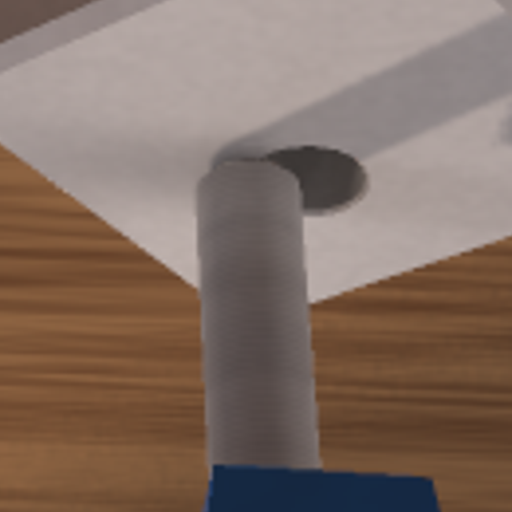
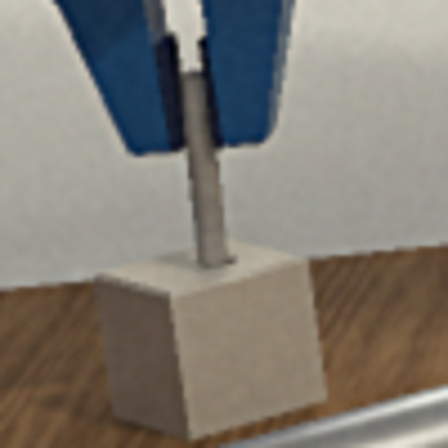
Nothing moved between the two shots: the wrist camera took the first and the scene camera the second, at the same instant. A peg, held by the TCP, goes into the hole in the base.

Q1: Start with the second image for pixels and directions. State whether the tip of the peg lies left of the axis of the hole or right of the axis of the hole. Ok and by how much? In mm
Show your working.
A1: Leading end at (213, 265), hole at (219, 262)
Gap along the axis ≈ 0.3 mm
Pushed straight in, it lands at (213, 267)
Its miss has a component of 5.9 px left
Scale that way ≈ 6.53 px/mm
Offset = 5.9 / 6.53 = 0.9 mm
Final answer: Left, 0.9 mm
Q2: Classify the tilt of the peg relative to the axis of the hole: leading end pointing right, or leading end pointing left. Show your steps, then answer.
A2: Leading end at (213, 265)
30 mm back along its center line: (193, 74)
If it were straight, that would be at (186, 77)
The difference has a component of 7.9 px right
At about 6.6 px/mm, that's 7.9 / 6.6 = 1.2 mm
Its rear end leans asin(1.2 / 30) = 2° that way, so its leading end points left
Final answer: Left
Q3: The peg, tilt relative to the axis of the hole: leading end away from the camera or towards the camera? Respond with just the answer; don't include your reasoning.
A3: Towards
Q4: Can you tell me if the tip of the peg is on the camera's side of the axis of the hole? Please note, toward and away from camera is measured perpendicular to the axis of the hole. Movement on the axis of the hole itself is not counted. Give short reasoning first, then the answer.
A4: The second image: leading end at (213, 265), hole at (219, 262)
The first image: leading end at (246, 179), hole at (307, 182)
Let g be the gap along the axis, d the offset away from the second image's camera, and s the offset to the right in the second image
s ≈ -0.9 mm
In the second image it looks -0.3 mm out along the axis: 0.97 g + 0.23 d = -0.3
In the first image it looks -2.7 mm across the axis (right is positive): 1.0 d + 0.08 s = -2.7
Solving: g = 0.3 mm, d = -2.6 mm
Final answer: Yes
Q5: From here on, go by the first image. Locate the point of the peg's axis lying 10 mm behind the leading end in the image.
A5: (258, 379)
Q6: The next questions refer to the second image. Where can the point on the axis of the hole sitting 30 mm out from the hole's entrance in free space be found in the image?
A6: (191, 74)
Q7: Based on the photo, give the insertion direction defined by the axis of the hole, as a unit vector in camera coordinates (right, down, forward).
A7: [0.11, 0.97, 0.21]
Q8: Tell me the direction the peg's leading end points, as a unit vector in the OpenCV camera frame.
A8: [0.08, 0.99, 0.15]
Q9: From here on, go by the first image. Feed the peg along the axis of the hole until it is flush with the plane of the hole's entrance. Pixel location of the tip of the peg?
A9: (246, 174)
